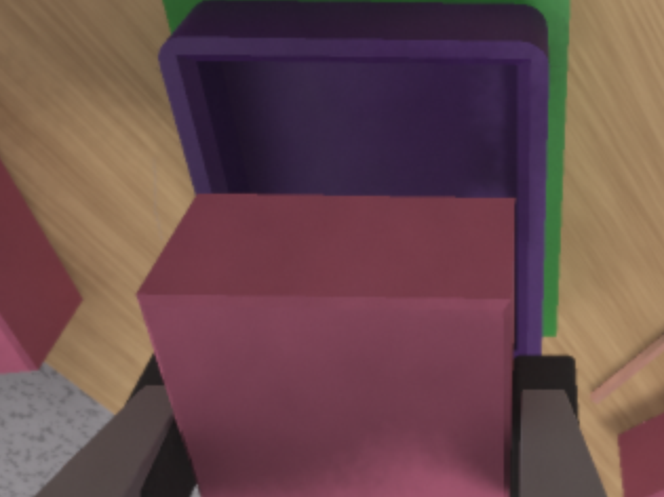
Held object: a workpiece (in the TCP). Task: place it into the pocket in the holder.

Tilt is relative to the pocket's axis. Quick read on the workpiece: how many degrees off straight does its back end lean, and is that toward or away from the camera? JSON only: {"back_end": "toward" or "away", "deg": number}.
{"back_end": "toward", "deg": 2}

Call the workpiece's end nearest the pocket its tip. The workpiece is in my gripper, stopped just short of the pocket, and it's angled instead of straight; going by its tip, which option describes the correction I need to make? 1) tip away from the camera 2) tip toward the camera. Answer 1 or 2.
2

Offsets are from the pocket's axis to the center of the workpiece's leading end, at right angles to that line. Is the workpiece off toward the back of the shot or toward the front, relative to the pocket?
Toward the back

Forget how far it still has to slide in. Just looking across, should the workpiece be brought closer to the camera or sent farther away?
closer

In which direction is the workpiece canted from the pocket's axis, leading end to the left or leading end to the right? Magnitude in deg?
1° right

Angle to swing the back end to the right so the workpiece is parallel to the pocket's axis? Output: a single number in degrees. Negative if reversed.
1
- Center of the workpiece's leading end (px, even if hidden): (375, 343)
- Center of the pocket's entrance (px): (375, 230)
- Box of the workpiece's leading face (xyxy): [207, 195, 508, 459]
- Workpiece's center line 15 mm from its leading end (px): (359, 416)
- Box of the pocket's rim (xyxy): [191, 66, 517, 357]
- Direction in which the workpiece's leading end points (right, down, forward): [-0.01, -0.56, 0.83]

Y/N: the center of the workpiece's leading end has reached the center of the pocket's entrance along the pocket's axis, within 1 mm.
No
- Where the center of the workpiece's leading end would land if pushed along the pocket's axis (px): (394, 251)
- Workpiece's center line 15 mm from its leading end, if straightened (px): (359, 419)
